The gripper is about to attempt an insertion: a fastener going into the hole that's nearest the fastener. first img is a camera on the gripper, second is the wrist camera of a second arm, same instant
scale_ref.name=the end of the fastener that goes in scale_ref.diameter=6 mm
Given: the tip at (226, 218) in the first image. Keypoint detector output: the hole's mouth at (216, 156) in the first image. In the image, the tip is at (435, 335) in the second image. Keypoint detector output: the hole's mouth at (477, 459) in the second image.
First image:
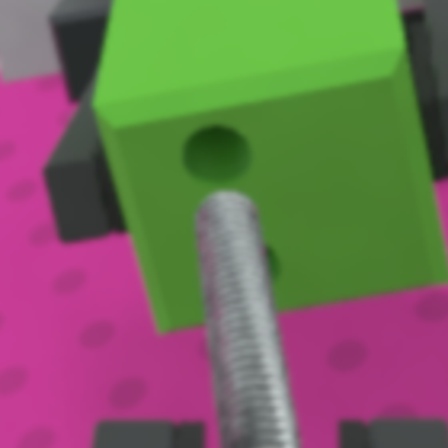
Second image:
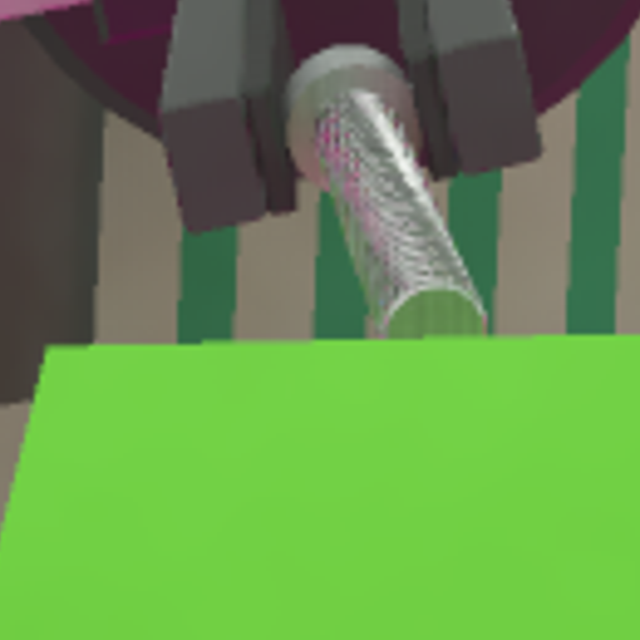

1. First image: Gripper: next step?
Swing the fastener's rear end 6° left, pivoting on its tip. Shift the fastener 1.1 mm left and 1.1 mm away from the camera. Then guide it straight in.
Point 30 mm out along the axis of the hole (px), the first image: (208, 352)
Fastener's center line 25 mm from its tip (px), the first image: (254, 403)
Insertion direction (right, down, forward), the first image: [0.02, -0.34, 0.94]
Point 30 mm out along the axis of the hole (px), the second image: (441, 226)
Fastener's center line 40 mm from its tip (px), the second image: (347, 110)
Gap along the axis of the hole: 12.5 mm
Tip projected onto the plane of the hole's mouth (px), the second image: (450, 444)
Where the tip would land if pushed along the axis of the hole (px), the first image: (228, 146)
